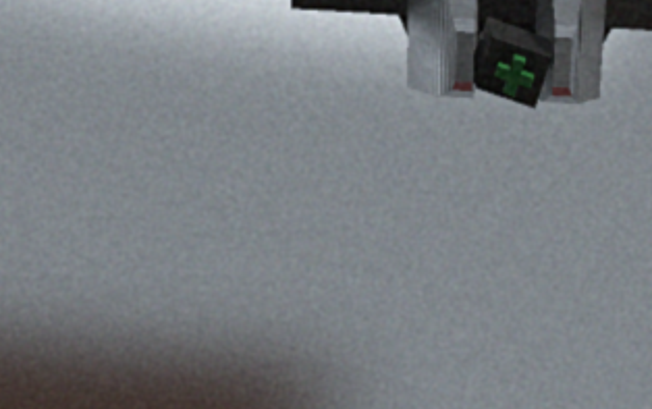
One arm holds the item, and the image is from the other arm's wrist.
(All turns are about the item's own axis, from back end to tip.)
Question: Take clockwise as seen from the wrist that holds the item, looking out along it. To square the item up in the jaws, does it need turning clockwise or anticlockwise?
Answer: Clockwise
